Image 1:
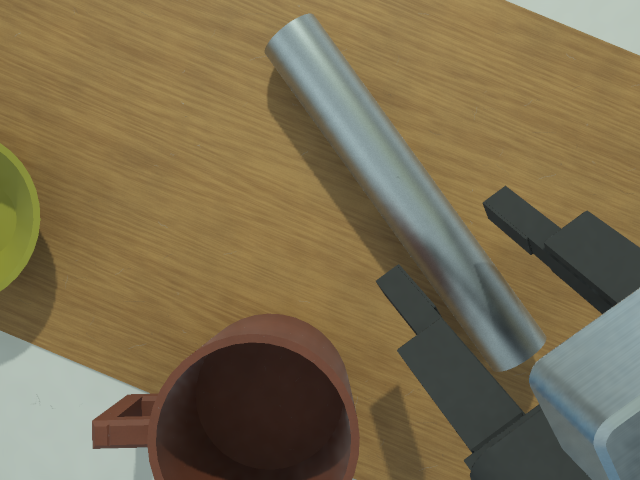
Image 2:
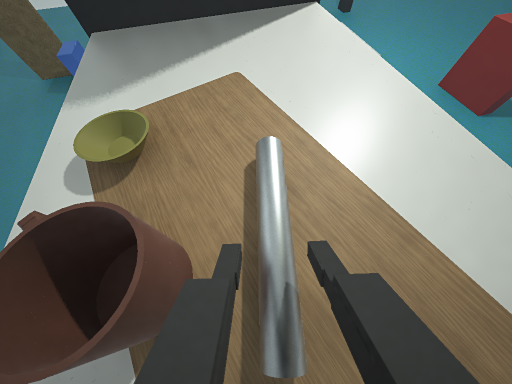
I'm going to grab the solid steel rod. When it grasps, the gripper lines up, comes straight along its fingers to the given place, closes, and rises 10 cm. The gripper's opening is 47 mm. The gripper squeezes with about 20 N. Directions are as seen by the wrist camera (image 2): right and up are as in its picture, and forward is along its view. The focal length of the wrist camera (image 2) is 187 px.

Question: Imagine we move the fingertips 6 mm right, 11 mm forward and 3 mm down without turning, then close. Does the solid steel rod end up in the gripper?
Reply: No

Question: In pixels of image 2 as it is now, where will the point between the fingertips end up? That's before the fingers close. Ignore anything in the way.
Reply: [280, 248]

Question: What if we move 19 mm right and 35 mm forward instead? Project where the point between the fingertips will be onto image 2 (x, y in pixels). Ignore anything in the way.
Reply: [291, 237]

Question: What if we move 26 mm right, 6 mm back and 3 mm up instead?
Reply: [313, 247]
